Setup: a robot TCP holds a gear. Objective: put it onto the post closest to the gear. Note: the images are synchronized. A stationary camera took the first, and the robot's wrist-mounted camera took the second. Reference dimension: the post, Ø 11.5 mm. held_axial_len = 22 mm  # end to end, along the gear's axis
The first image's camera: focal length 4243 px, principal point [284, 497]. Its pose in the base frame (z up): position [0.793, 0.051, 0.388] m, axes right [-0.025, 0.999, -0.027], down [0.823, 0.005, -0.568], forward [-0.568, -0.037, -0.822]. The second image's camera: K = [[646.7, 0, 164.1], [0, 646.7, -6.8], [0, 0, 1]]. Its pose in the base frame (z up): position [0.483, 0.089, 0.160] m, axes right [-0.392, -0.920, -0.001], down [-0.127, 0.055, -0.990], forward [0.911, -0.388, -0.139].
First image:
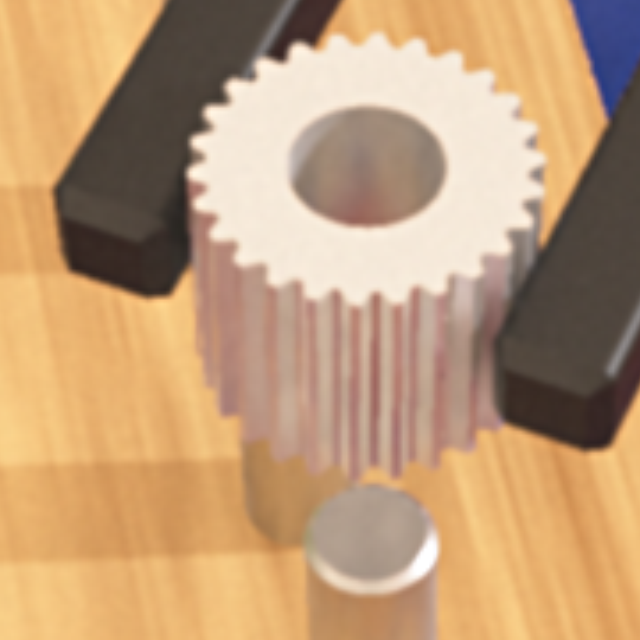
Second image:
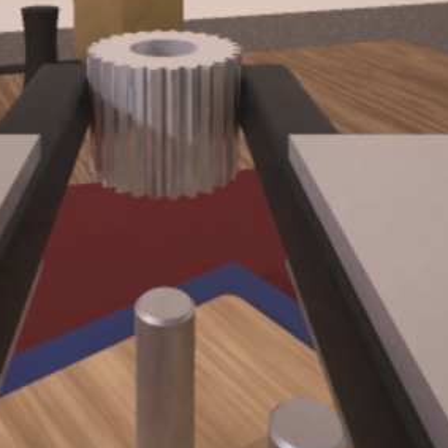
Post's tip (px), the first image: [370, 533]
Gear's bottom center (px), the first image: [365, 345]
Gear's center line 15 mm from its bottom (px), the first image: [366, 225]
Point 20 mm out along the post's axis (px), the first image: [368, 397]
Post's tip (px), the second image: [165, 302]
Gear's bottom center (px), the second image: [164, 164]
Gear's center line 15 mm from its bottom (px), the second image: [164, 86]
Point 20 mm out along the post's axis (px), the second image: [164, 203]
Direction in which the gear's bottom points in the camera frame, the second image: [0.00, 0.99, 0.17]
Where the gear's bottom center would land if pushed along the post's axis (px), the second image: [165, 301]
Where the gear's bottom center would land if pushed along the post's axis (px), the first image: [369, 536]
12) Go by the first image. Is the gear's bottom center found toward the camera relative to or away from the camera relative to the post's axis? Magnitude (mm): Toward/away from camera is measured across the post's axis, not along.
0.3 mm toward
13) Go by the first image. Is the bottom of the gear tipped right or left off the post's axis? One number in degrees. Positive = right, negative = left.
-0.9
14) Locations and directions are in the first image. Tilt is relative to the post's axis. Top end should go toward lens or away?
toward
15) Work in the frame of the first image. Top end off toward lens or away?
away
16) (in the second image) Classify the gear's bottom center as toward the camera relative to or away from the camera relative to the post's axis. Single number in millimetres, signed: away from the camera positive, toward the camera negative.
+0.3
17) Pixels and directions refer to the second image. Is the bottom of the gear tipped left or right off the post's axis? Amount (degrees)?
0.2° right
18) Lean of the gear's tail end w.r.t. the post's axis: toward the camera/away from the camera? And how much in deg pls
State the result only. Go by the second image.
1.9° toward
